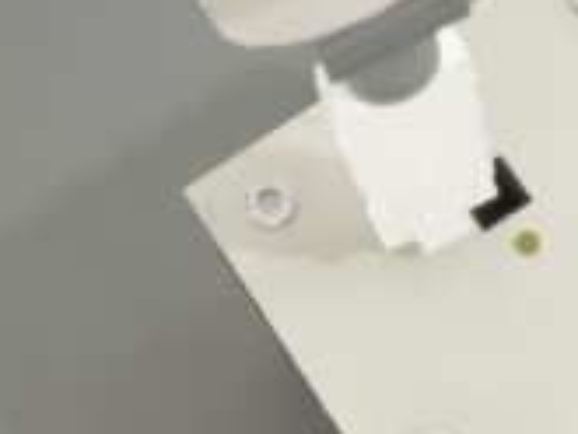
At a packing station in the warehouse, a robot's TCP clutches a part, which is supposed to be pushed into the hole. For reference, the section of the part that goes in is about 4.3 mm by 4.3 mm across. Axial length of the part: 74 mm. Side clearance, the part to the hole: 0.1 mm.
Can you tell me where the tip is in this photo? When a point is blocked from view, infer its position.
(437, 220)
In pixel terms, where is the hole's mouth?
(492, 193)
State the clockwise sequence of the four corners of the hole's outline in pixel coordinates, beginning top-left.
(454, 186), (500, 157), (530, 200), (484, 230)
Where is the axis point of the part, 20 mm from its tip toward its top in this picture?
(410, 128)
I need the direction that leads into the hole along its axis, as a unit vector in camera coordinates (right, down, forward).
[0.08, 0.17, 0.98]
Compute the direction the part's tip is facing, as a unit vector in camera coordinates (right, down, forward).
[0.08, 0.17, 0.98]
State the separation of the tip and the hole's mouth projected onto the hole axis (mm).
1 mm
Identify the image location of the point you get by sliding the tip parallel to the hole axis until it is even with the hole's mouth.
(438, 225)
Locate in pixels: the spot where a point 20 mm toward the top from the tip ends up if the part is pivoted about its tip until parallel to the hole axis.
(410, 127)
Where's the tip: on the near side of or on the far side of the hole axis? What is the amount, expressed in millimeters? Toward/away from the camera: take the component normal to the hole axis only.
near side, 2 mm
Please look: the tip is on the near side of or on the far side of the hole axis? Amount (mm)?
near side, 2 mm
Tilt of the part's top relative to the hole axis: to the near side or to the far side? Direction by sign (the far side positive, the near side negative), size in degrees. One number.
0
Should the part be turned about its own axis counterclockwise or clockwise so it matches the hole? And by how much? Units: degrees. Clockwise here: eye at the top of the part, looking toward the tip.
counterclockwise, 6 degrees
